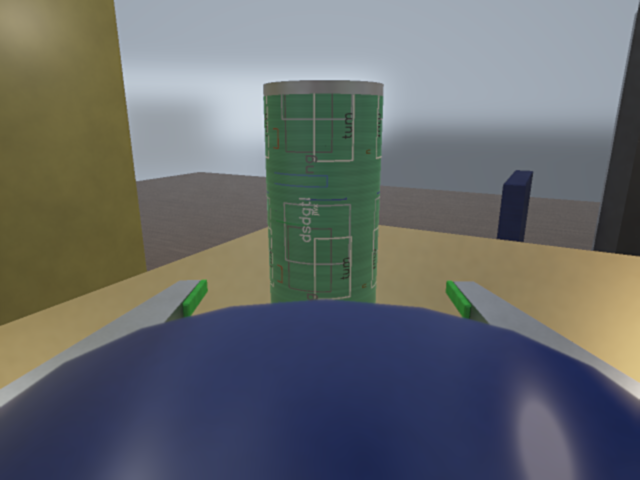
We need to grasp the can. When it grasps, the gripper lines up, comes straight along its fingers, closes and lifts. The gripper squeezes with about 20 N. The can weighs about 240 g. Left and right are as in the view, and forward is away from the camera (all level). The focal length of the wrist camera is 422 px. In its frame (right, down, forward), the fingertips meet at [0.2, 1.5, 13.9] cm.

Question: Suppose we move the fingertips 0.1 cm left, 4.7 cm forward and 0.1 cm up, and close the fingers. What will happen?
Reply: It slips out as the fingers close.
